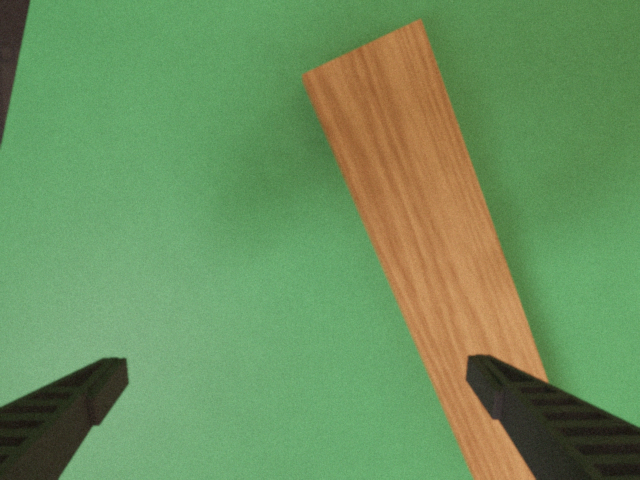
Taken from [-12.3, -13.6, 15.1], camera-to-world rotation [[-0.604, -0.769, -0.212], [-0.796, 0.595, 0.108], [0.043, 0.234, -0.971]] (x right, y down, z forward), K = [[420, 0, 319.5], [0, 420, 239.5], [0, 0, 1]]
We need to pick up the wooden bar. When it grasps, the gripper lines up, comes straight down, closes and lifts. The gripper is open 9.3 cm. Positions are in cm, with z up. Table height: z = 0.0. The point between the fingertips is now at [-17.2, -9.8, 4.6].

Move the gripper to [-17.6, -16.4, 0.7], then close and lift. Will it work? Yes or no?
Yes

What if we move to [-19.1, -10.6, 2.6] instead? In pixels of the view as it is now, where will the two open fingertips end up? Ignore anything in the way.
[212, 365] and [493, 362]

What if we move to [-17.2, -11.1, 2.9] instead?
[183, 315] and [479, 314]

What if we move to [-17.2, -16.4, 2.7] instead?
[320, 211] and [622, 213]

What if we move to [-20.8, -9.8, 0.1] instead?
[237, 372] and [470, 370]

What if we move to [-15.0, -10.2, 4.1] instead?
[91, 292] and [430, 292]
